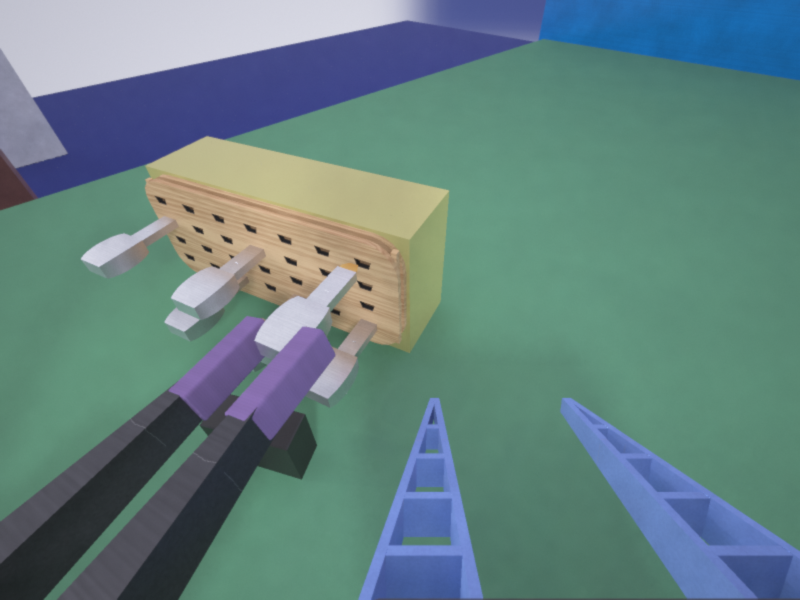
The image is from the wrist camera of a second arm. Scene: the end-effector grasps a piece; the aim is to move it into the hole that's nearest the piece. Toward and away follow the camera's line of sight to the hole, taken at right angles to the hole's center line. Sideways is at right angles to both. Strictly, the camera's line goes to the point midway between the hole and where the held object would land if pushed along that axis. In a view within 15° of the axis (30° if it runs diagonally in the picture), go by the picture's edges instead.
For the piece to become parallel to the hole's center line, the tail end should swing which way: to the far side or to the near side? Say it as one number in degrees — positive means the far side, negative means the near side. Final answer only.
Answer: 0.0
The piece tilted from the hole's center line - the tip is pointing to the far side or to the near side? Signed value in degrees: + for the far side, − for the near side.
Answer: 0.0
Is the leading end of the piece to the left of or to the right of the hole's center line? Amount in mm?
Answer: Left, 2.6 mm
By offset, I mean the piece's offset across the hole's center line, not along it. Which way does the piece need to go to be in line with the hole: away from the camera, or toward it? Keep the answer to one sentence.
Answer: It needs to go away from the camera.
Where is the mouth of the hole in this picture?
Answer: (362, 264)
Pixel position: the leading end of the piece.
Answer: (354, 265)
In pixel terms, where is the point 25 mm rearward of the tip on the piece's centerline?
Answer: (324, 298)
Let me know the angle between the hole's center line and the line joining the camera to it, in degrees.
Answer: 50.3 degrees
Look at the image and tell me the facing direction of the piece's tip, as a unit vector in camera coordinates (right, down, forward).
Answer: [0.45, -0.64, 0.63]
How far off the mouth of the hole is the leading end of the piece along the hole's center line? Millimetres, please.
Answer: 6.0 mm
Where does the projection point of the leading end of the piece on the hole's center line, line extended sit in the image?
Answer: (356, 271)
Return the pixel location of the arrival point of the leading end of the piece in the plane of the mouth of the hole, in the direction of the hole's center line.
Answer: (360, 258)
